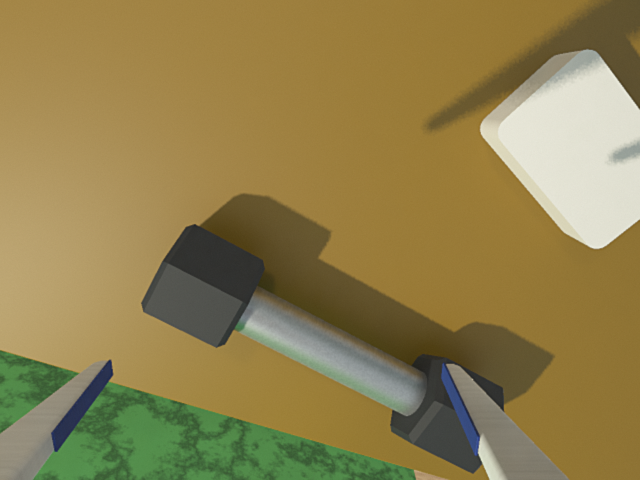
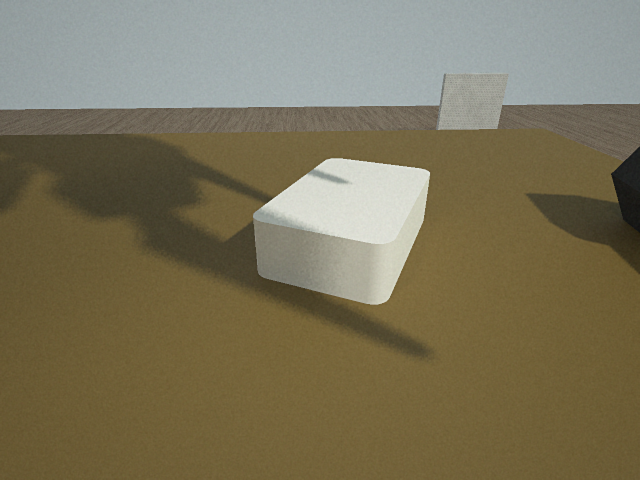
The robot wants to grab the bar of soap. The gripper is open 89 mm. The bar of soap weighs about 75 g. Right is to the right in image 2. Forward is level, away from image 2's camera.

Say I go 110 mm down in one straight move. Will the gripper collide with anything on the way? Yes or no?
Yes
